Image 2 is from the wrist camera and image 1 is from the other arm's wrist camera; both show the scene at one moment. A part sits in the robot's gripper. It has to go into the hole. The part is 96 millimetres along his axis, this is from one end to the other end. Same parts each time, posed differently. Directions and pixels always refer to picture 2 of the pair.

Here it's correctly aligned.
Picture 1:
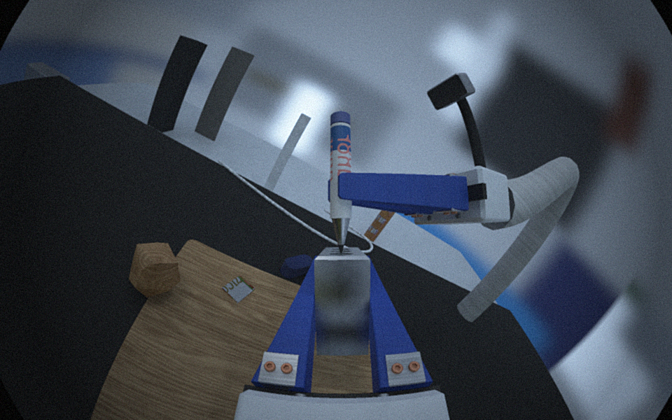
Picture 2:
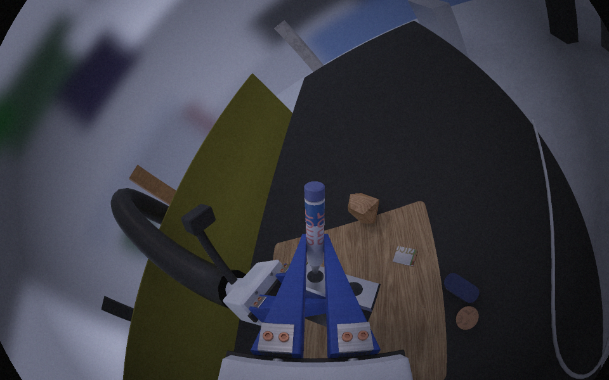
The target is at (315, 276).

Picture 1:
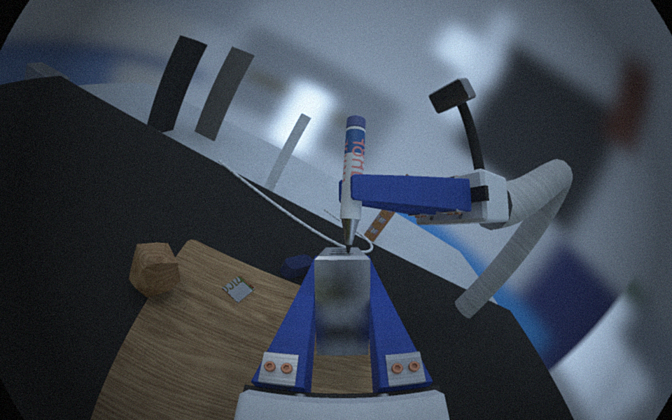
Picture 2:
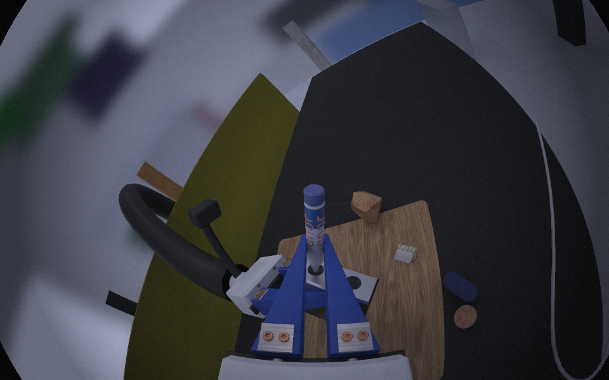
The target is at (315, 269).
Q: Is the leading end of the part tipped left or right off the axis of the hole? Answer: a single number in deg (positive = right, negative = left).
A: 0.3
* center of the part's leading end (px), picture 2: (315, 273)

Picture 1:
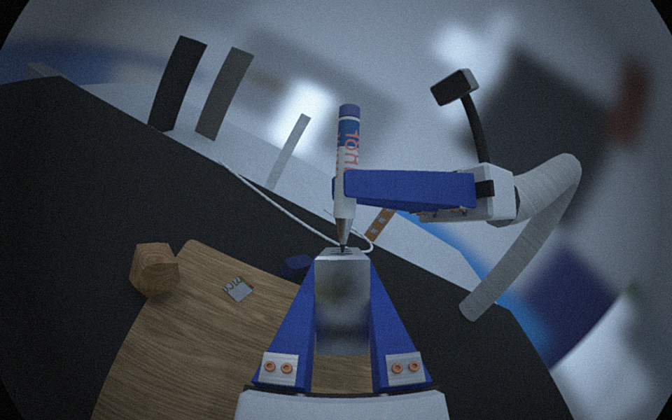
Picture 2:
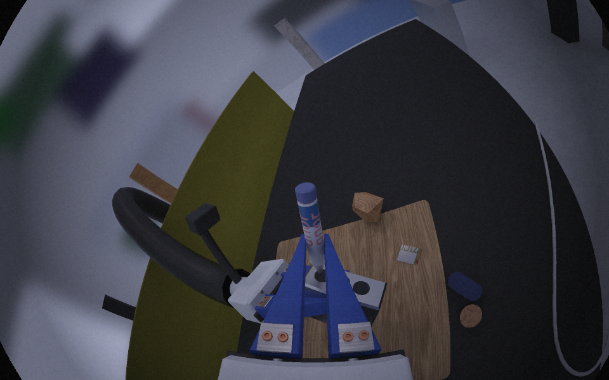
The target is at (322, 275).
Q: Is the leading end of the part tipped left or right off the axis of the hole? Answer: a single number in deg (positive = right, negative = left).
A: 6.9
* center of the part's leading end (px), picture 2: (320, 275)

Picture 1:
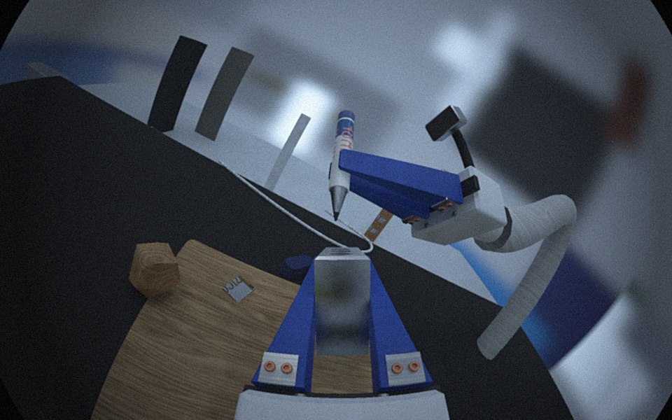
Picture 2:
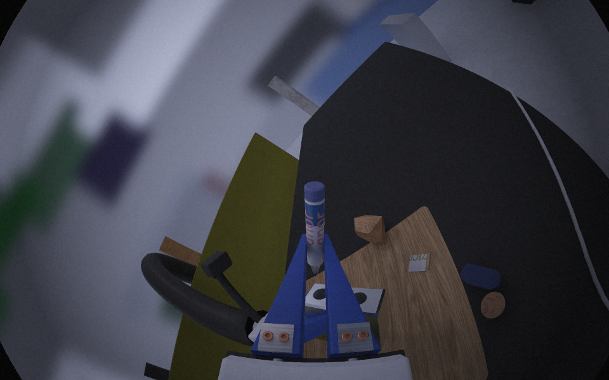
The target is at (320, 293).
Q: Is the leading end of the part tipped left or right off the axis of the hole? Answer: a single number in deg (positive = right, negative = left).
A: -11.2
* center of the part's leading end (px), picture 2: (315, 275)

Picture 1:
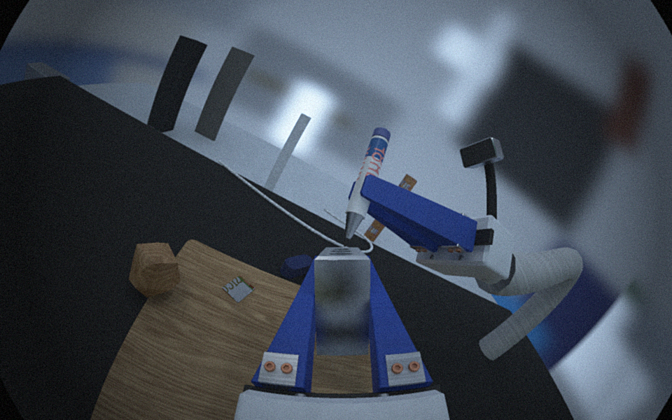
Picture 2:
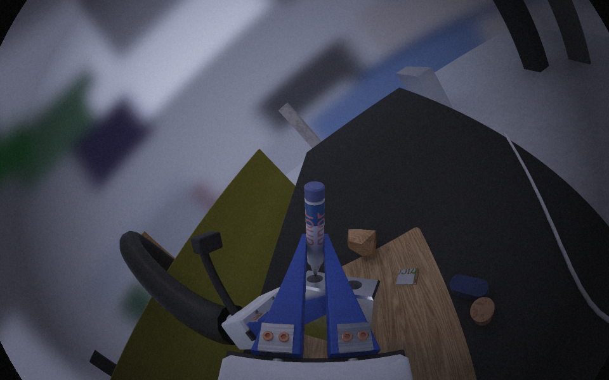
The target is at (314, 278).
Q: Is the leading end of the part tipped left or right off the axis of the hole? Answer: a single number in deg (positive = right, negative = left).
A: -1.9
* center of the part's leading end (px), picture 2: (315, 275)

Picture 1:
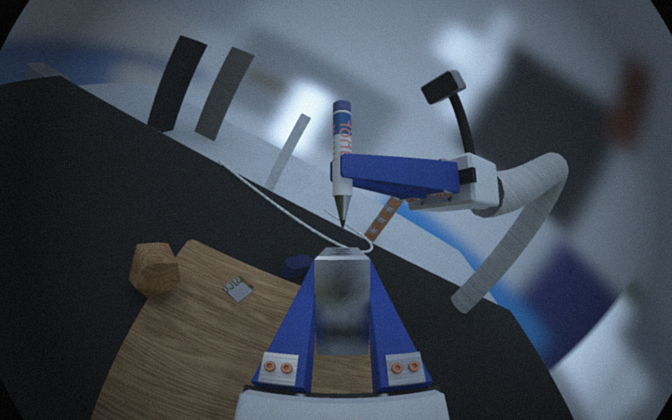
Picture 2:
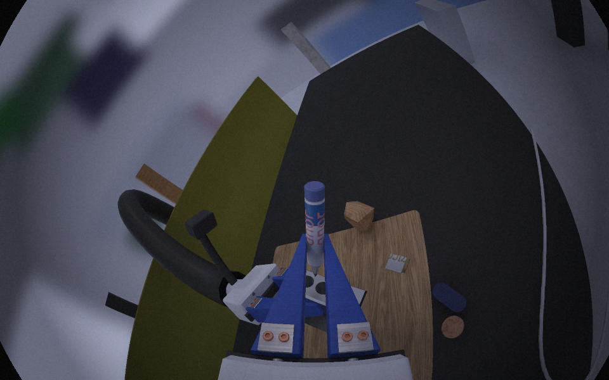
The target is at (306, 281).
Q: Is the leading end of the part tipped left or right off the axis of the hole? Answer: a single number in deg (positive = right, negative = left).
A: 0.0
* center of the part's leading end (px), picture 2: (315, 275)
